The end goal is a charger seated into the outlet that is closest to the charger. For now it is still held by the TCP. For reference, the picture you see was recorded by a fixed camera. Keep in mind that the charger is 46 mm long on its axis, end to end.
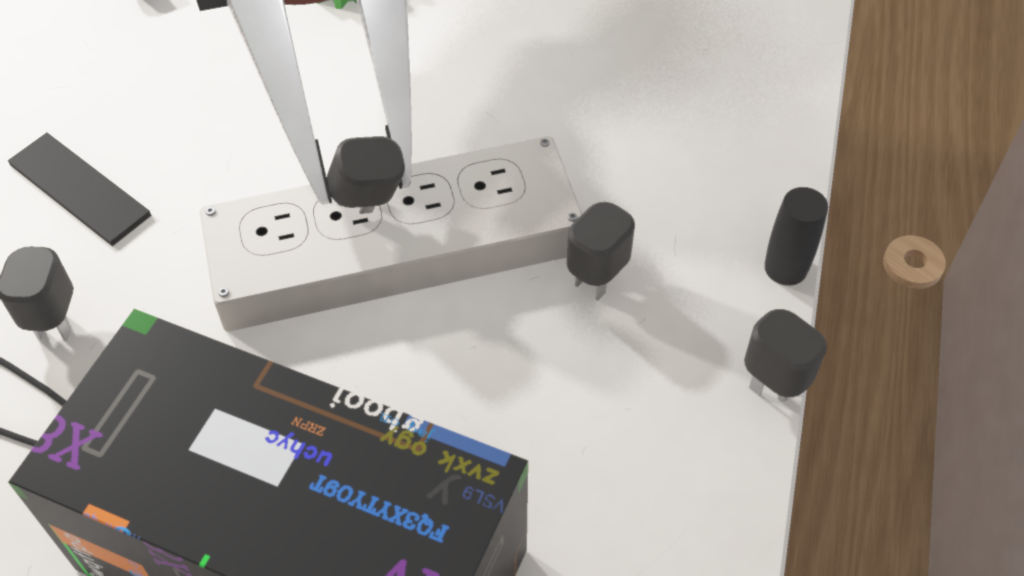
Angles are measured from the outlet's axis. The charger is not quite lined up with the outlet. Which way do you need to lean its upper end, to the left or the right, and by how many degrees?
To the left, 14°
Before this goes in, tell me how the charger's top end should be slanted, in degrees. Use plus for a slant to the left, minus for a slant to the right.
+14°
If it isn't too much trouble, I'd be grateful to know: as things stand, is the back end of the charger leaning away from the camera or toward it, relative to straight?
Toward
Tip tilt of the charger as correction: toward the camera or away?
As correction, the tip should be tilted 16° toward the camera.
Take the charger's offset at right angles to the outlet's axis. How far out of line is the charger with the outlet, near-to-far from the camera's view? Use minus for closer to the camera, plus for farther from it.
+1.7 mm
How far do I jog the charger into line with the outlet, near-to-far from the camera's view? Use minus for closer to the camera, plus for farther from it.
-1.7 mm
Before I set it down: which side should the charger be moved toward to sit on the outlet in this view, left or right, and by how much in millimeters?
Left, 3.5 millimeters
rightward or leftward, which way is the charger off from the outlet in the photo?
rightward
